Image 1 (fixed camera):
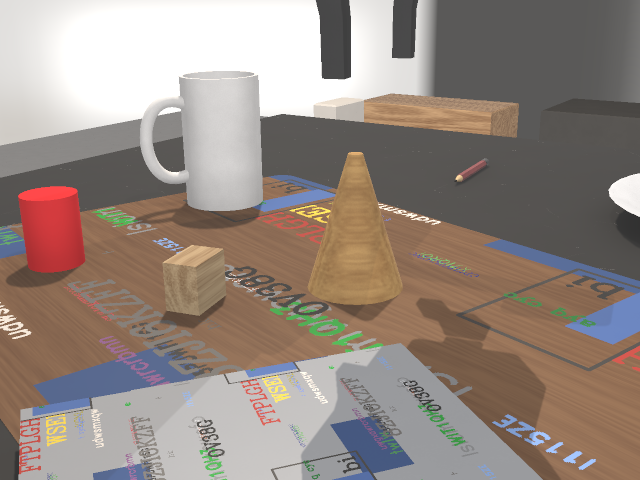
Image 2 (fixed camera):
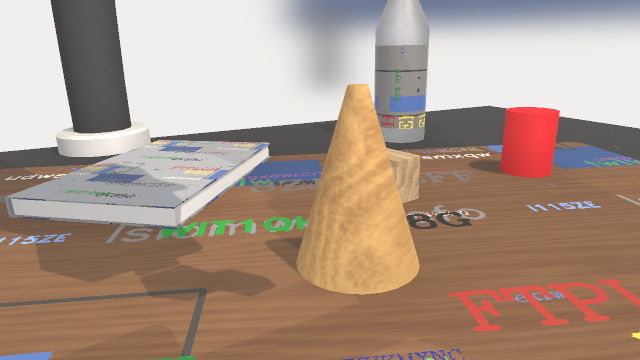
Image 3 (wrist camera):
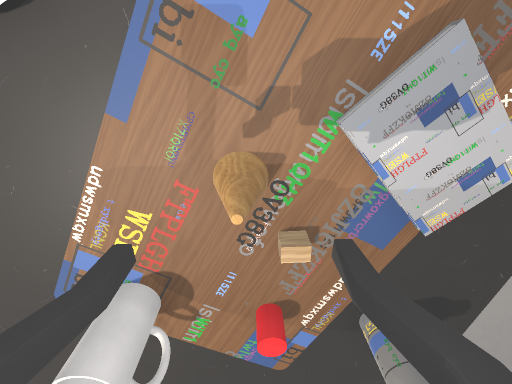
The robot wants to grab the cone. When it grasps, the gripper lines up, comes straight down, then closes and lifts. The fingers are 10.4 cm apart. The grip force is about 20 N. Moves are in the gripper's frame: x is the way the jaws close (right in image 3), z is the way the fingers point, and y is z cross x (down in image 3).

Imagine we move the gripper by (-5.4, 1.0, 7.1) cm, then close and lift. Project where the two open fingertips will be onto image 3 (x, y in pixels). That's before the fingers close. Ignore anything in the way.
(107, 207) and (237, 205)

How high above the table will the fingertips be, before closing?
6.2 cm

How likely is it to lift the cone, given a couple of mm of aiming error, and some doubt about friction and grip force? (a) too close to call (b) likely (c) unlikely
c

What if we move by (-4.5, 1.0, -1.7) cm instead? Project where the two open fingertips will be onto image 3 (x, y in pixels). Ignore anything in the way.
(25, 296) and (247, 290)

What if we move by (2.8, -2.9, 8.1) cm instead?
(207, 154) and (339, 152)
